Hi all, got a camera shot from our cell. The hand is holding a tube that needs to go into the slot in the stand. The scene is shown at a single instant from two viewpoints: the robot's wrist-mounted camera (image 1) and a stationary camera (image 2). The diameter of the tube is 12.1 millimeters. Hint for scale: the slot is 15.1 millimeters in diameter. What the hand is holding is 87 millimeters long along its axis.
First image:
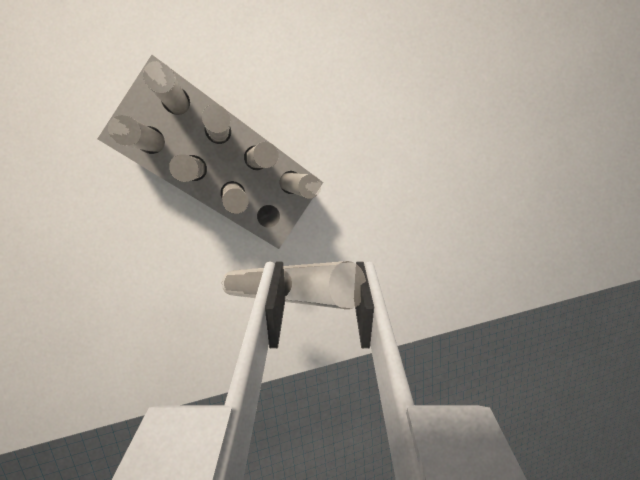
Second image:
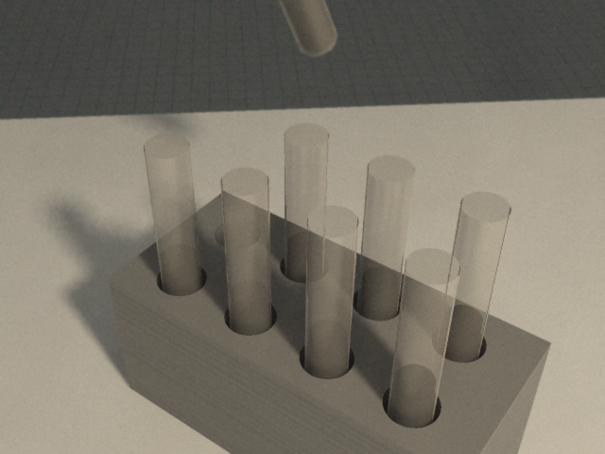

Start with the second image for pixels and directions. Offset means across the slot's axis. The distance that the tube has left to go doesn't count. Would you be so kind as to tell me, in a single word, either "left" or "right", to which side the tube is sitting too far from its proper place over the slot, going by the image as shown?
right
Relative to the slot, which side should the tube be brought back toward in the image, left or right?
Left
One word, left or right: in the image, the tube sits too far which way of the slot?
right
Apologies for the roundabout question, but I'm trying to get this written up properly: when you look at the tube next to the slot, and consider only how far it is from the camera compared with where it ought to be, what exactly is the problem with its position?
It's too far from the camera
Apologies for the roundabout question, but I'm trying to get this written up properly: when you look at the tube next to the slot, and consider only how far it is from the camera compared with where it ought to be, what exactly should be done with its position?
Move it closer to the camera
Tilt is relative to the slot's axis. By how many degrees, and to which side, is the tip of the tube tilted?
19° to the right
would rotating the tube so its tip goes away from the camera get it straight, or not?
no
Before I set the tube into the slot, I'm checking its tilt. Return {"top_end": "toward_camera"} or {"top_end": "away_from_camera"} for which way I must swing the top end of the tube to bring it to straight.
{"top_end": "away_from_camera"}
